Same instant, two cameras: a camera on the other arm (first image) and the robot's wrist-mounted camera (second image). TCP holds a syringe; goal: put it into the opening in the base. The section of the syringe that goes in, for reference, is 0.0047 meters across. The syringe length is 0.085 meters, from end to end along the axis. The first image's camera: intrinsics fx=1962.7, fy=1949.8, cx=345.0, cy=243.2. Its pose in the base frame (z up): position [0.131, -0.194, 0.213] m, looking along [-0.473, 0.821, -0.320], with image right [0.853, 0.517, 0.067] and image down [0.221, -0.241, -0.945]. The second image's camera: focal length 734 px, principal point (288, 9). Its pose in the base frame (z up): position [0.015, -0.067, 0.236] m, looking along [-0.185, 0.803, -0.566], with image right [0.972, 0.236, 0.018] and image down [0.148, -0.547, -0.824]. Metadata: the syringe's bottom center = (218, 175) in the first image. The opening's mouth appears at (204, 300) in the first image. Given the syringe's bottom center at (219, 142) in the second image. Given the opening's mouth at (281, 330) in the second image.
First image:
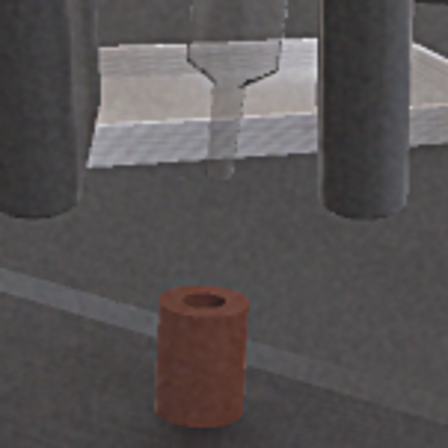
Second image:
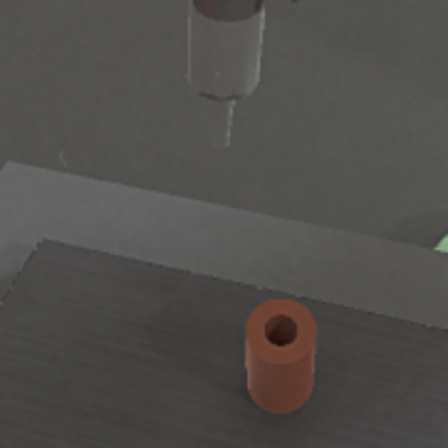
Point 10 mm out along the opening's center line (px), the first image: (207, 226)
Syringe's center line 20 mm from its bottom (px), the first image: (234, 43)
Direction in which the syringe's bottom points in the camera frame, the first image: [-0.14, 0.93, 0.34]
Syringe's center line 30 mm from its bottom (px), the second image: (226, 21)
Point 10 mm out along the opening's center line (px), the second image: (282, 292)
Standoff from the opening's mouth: 4.8 mm
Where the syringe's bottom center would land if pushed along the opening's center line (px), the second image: (220, 159)
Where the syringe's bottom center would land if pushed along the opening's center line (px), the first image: (216, 206)

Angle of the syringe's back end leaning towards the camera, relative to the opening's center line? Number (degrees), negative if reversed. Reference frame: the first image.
1

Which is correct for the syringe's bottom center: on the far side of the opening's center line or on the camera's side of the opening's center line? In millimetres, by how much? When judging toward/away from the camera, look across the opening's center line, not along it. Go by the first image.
Far side, 39.7 mm

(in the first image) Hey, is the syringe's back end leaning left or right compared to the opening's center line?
Right

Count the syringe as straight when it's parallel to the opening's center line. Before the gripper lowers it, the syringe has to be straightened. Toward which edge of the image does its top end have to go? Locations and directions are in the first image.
Left

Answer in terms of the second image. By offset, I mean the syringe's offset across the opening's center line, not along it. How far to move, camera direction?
38.3 mm toward the camera.

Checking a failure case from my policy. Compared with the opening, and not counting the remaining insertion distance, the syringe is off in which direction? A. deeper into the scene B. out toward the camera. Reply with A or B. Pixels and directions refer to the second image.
A
